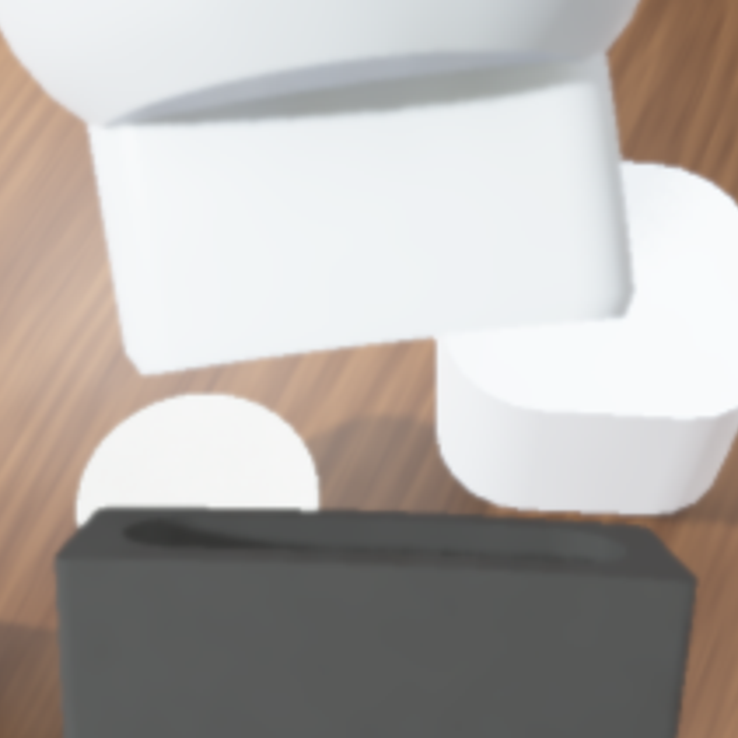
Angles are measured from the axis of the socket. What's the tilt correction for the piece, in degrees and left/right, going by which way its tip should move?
9° left
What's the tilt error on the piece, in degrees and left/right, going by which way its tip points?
9° right
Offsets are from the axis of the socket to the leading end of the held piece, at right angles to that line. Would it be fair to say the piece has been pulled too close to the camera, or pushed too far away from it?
pulled
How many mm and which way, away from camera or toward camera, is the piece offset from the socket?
2 mm toward the camera.
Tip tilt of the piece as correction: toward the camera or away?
As correction, the tip should be tilted 3° away from the camera.
